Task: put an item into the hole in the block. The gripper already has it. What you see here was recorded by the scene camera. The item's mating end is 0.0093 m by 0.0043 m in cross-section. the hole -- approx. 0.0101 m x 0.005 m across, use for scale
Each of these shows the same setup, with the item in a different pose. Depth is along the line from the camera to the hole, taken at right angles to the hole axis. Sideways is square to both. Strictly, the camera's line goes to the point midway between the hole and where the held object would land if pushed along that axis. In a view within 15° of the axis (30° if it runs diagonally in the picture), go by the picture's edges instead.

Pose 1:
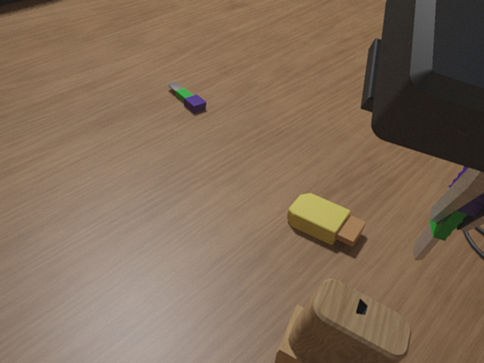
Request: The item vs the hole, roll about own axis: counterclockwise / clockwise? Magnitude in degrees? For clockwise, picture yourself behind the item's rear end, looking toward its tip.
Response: 15 degrees counterclockwise

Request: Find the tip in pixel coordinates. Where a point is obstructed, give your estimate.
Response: (417, 253)

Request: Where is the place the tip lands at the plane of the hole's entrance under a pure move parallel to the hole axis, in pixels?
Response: (367, 311)

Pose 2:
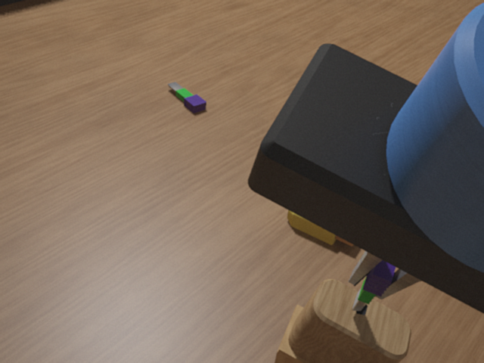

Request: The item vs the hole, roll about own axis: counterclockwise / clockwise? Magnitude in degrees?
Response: 2 degrees counterclockwise

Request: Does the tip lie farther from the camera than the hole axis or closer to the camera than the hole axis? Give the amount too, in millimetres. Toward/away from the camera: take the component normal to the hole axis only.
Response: 3 mm closer

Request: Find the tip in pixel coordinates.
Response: (358, 303)

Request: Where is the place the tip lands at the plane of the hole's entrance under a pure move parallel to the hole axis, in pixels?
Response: (354, 308)

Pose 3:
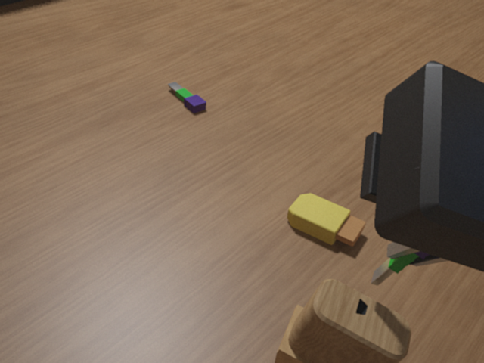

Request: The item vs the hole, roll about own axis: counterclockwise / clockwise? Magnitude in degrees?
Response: 0 degrees

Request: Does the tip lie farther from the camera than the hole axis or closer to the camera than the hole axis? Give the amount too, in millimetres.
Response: 12 mm farther

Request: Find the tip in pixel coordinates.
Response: (375, 279)

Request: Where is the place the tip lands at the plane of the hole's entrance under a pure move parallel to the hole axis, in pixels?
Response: (367, 289)
